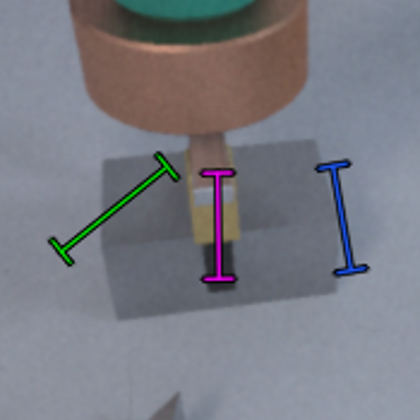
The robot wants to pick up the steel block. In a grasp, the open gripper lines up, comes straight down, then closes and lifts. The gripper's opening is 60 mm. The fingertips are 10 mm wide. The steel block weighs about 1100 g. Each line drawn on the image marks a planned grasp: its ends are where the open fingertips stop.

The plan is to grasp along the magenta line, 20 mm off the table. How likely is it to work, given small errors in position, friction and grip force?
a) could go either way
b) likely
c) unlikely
b
